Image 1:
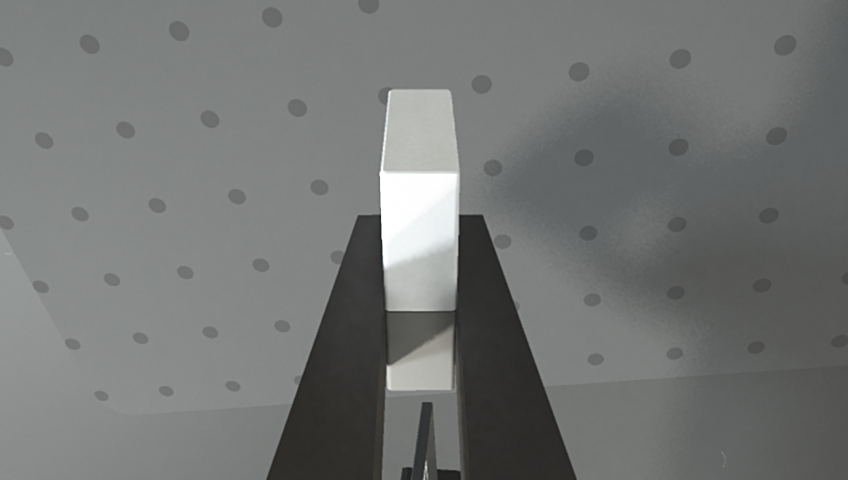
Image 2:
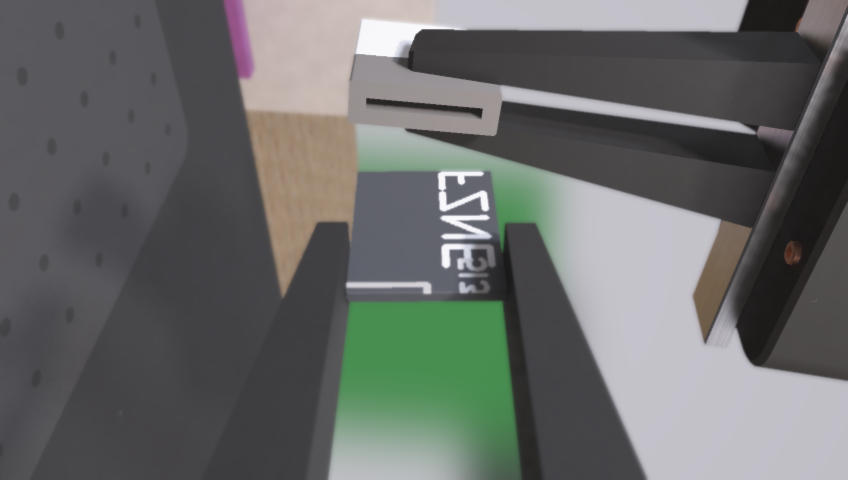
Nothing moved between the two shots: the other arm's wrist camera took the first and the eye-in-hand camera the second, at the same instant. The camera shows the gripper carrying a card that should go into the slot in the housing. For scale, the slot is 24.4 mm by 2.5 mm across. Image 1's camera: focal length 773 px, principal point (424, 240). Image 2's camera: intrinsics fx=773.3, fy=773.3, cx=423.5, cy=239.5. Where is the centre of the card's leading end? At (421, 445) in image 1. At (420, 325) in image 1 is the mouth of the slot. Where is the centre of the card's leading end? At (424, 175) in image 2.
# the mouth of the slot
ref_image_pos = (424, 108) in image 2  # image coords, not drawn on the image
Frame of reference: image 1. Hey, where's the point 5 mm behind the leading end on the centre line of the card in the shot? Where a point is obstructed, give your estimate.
(423, 465)
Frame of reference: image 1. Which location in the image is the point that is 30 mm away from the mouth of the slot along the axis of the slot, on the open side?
(421, 459)
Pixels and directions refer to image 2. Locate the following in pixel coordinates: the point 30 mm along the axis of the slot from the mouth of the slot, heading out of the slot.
(424, 185)
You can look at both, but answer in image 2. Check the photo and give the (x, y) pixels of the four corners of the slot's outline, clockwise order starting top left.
(366, 97), (483, 108), (481, 119), (365, 108)
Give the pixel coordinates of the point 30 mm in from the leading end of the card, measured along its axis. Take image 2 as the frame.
(426, 288)
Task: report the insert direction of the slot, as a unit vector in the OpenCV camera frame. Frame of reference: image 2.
[0.00, -0.59, 0.81]
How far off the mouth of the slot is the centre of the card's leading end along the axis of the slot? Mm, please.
26.5 mm
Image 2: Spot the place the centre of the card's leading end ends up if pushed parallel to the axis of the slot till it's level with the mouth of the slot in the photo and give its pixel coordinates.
(424, 108)
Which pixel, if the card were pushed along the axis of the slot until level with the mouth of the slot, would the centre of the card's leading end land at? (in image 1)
(420, 325)
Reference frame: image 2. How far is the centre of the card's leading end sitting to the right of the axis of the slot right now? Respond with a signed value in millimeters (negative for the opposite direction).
0.0
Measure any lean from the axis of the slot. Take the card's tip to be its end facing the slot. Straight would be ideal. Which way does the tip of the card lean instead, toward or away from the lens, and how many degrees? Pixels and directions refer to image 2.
Toward the lens, 3°
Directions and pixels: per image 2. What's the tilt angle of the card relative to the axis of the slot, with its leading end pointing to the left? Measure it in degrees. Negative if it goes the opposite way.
+1
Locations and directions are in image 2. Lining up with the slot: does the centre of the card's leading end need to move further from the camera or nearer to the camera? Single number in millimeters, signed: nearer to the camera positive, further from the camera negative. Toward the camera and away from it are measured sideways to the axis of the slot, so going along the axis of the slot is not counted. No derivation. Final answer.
0.0
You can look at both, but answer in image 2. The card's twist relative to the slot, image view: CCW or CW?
CCW
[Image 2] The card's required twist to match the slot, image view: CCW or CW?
CW
